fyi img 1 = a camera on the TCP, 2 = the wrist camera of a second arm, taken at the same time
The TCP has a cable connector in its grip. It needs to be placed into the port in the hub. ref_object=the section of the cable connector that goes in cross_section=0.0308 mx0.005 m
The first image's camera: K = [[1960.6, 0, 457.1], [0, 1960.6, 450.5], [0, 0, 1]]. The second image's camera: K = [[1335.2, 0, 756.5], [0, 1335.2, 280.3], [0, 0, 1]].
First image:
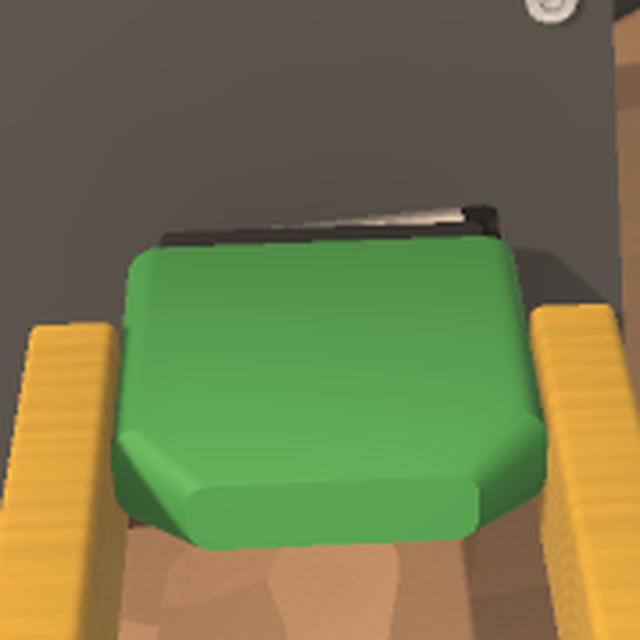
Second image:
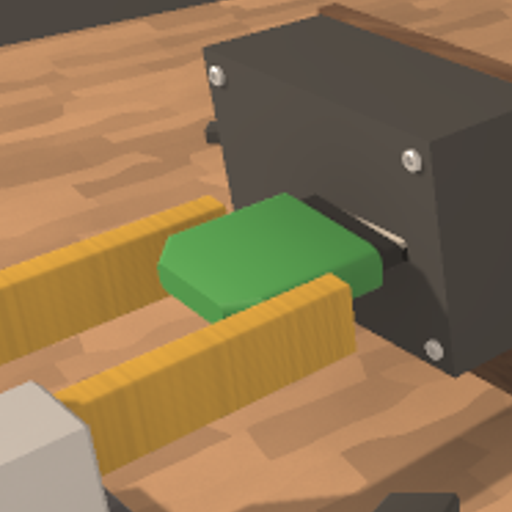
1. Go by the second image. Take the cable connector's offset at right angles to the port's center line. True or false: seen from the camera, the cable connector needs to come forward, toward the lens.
True

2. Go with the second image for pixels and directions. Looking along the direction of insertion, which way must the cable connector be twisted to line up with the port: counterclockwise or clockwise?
counterclockwise

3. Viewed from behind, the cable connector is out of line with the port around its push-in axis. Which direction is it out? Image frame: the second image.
Clockwise

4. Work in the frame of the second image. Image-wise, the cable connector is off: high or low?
High

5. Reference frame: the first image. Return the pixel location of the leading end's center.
x=321, y=247

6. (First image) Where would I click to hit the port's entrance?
x=336, y=246

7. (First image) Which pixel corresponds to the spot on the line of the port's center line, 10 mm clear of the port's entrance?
x=339, y=303

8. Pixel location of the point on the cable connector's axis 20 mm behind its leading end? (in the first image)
x=327, y=368

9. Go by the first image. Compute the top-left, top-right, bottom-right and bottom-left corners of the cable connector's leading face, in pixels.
x=157, y=231, x=482, y=219, x=481, y=264, x=162, y=276

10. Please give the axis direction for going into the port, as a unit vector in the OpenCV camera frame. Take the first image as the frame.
[-0.08, -0.61, 0.79]

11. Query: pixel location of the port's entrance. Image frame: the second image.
x=362, y=230

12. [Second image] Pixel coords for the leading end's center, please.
x=357, y=227

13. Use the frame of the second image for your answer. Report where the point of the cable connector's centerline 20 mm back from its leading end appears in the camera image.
x=278, y=260

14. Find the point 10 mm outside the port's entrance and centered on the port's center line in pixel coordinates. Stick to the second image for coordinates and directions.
x=323, y=246

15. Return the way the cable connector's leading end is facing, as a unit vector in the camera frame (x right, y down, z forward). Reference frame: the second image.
[0.63, -0.37, 0.68]

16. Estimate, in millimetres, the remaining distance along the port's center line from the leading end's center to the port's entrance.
0.1 mm

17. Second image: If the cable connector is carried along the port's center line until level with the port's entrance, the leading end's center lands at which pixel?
x=358, y=227

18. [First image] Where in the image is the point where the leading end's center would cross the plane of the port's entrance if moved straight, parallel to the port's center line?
x=321, y=247
